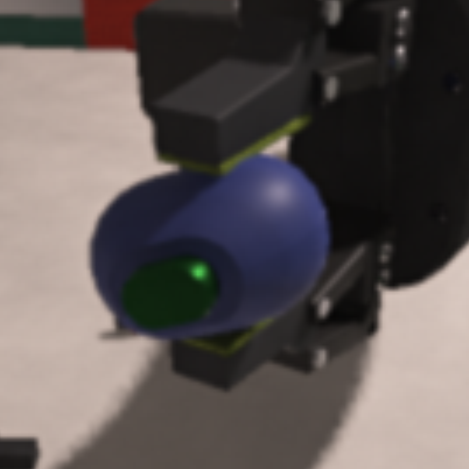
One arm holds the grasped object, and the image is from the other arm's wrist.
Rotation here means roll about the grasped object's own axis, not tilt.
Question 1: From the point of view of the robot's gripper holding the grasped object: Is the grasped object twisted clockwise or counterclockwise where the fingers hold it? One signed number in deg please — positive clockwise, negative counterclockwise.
20
